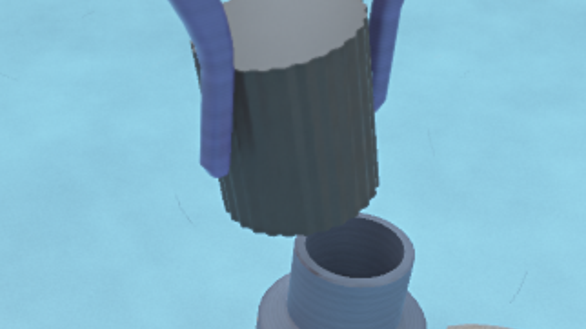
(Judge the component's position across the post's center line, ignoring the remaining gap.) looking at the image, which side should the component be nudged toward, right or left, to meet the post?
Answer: right

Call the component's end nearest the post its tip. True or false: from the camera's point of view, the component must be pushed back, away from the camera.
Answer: True

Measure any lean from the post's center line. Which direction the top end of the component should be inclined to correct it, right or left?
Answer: It should be inclined to the right.

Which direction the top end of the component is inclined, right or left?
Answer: It is inclined to the left.

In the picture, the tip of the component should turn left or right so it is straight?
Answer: left
